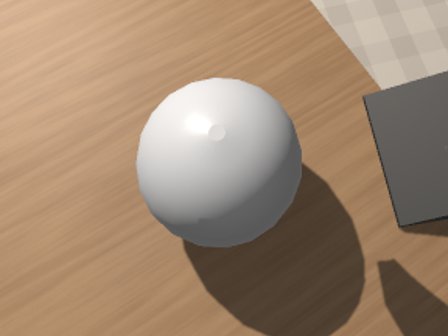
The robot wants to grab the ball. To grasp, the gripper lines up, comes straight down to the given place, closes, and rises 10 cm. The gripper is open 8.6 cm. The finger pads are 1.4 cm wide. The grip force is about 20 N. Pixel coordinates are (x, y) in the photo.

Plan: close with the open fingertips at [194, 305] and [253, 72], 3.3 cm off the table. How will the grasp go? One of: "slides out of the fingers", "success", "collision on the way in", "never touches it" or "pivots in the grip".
success
